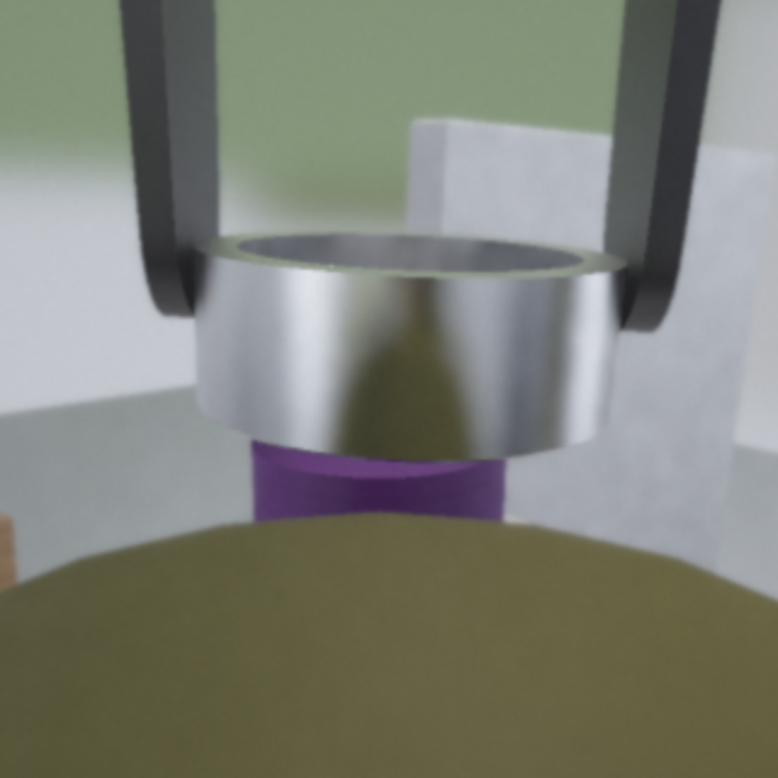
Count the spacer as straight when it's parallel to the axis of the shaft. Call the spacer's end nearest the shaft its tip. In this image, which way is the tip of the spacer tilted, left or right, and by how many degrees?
Left, 2 degrees

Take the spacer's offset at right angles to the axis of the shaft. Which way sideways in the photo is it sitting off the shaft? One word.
right
